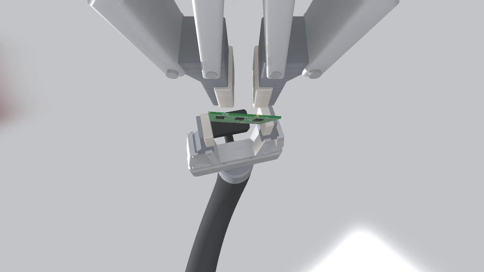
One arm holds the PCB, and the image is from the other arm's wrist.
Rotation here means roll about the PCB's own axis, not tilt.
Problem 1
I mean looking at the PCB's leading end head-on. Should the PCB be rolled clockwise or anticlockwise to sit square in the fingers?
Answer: Anticlockwise
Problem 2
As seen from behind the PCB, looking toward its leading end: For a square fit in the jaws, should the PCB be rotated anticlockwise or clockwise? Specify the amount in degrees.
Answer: Clockwise, 14°
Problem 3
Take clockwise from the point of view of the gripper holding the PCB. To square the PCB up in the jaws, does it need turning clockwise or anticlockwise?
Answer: Clockwise
